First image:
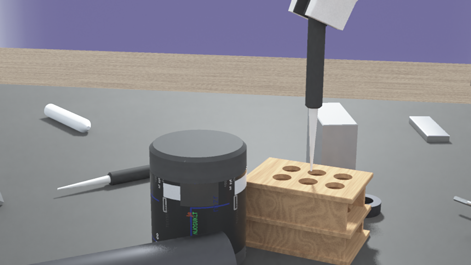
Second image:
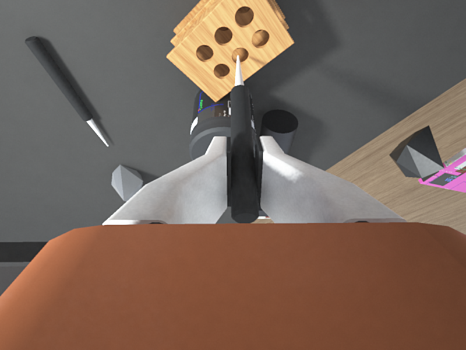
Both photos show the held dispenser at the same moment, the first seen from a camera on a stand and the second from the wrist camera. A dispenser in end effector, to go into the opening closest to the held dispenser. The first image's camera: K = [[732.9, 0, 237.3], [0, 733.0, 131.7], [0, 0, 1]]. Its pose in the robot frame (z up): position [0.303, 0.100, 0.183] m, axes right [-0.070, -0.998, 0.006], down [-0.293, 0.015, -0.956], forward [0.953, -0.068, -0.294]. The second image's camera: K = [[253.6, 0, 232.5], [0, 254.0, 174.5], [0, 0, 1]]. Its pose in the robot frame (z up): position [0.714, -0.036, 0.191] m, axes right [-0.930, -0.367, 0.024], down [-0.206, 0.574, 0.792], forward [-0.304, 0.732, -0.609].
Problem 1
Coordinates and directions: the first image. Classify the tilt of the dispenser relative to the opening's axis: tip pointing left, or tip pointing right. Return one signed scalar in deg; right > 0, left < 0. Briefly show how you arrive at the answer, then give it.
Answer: Tip at [311, 170]
50 mm back along its center line: [314, 81]
If it were straight, that would be at [314, 82]
The difference has a component of 0.2 px right
At about 1.89 px/mm, that's 0.2 / 1.89 = 0.1 mm
Its rear end leans asin(0.1 / 50) = 0° that way
=> 0
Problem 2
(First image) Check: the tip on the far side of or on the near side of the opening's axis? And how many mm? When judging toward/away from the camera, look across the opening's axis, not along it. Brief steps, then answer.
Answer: The first image: tip at [311, 170], opening at [308, 181]
The second image: tip at [238, 56], opening at [240, 56]
Let g be the gap along the axis, d the offset away from the first image's camera, and s the offset to the right in the first image
s ≈ 1.5 mm
In the first image it looks 5.9 mm out along the axis: 0.93 g + 0.35 d = 5.9
In the second image it looks -1.3 mm across the axis (right is positive): -0.79 d + 0.61 s = -1.3
Solving: g = 5.3 mm, d = 2.8 mm
=> far side, 2.8 mm
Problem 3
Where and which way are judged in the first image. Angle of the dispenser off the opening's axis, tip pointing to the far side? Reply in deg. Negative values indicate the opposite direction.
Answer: -1
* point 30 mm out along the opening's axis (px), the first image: [309, 129]
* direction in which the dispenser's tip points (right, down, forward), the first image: [-0.01, 0.96, 0.28]
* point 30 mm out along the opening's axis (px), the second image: [242, 84]
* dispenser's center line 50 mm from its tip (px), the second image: [240, 109]
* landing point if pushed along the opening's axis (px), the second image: [237, 51]
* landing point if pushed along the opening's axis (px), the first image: [310, 179]
